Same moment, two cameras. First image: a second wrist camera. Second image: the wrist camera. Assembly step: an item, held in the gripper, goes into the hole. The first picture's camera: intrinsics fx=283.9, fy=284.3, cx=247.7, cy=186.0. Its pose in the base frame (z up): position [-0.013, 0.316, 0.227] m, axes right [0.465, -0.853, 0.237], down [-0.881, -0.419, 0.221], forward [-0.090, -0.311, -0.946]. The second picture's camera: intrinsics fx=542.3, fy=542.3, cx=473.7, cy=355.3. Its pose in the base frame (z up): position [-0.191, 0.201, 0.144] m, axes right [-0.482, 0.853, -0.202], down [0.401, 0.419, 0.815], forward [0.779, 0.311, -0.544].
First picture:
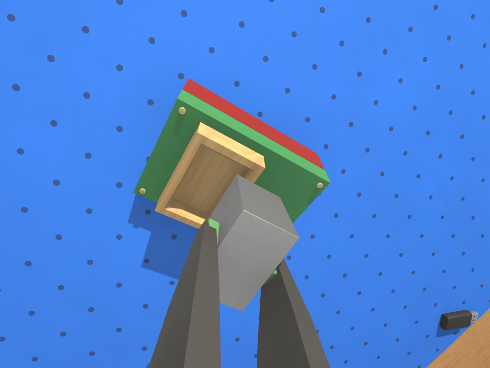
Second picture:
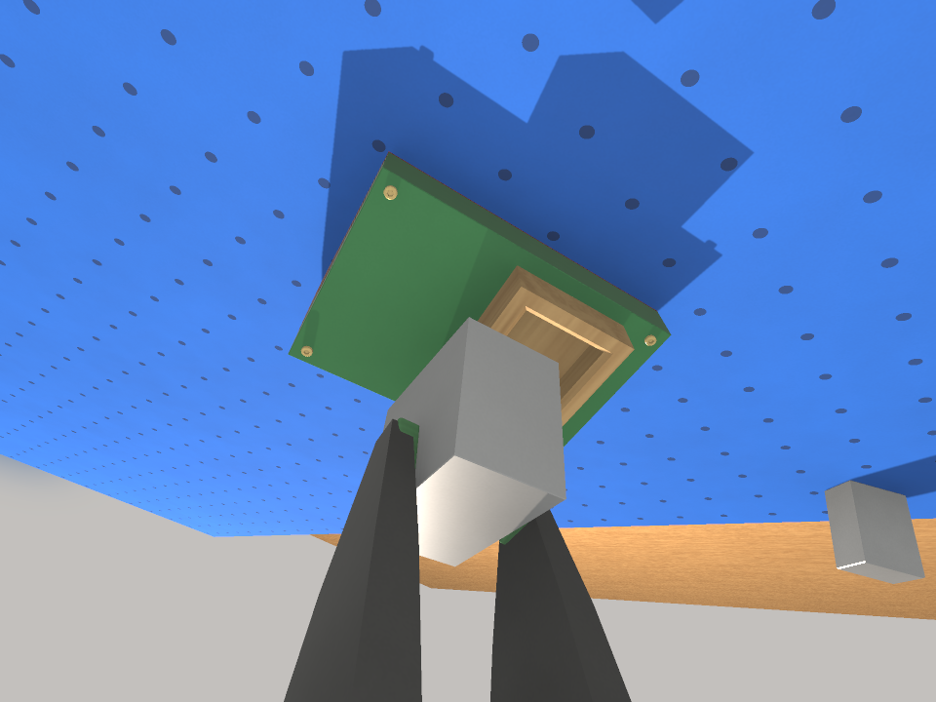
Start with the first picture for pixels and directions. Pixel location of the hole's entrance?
[207, 190]
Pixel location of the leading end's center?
[236, 219]
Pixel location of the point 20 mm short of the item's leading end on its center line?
[239, 236]
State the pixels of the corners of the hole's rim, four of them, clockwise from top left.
[202, 147], [249, 171], [210, 225], [168, 207]
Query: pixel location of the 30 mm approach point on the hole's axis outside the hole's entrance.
[201, 221]
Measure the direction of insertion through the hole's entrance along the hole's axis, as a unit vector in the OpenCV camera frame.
[-0.02, -0.57, 0.82]
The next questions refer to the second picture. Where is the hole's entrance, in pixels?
[521, 389]
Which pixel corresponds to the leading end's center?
[467, 387]
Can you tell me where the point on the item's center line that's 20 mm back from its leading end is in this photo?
[462, 439]
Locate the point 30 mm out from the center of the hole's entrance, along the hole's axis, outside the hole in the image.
[530, 449]
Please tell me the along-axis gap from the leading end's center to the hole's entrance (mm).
14
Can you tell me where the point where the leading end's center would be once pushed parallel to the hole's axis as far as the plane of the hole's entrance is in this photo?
[467, 361]
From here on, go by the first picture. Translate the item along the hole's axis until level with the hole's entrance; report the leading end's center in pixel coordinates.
[237, 204]
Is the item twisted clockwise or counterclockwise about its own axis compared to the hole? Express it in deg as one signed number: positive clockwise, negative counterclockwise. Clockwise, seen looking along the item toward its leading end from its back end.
1
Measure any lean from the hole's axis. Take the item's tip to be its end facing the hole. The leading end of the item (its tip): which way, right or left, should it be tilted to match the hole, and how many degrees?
Right, 3°
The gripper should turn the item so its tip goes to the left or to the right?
So the tip goes to the right.
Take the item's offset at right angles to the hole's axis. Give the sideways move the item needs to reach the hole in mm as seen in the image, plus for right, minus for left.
-21 mm
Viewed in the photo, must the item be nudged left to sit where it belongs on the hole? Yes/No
Yes
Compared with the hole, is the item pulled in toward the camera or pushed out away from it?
Pushed out
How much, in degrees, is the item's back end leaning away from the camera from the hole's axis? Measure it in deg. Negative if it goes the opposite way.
-12
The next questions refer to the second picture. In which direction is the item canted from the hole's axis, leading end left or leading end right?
Right
